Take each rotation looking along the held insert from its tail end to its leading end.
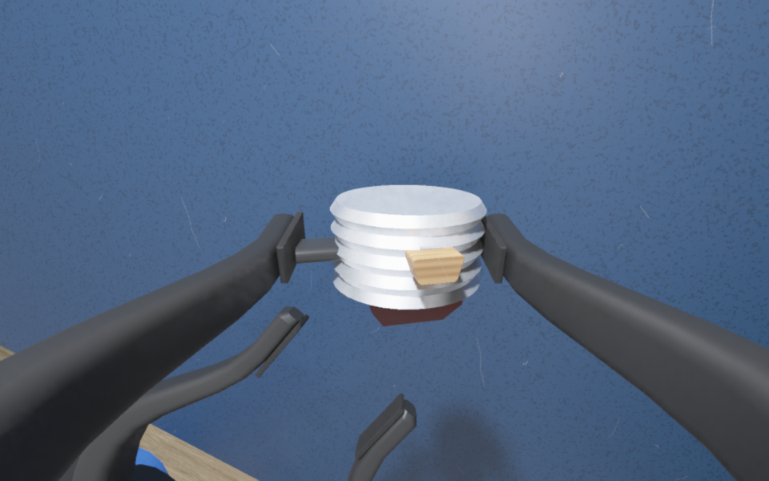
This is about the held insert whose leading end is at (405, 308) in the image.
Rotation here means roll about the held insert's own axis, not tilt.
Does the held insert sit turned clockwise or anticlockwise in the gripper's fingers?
Anticlockwise
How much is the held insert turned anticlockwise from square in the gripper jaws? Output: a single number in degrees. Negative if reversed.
13
